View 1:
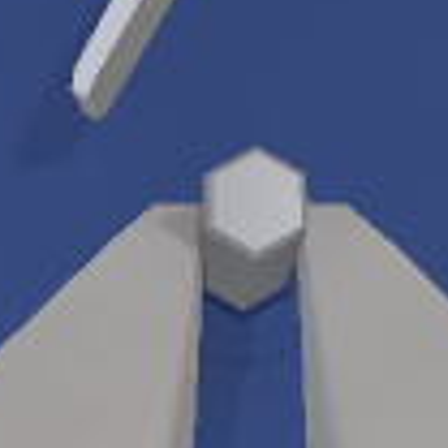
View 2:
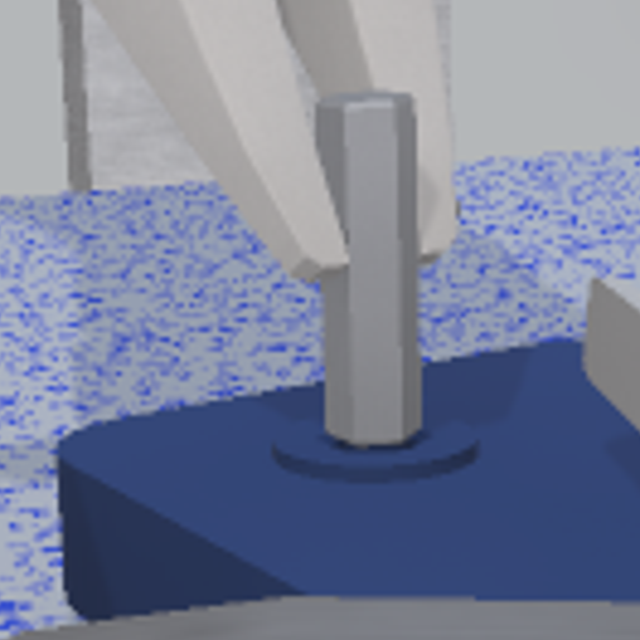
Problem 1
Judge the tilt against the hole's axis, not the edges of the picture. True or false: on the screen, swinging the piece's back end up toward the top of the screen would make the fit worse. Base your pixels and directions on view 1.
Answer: True

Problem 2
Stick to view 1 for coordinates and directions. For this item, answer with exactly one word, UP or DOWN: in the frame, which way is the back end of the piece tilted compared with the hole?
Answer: UP
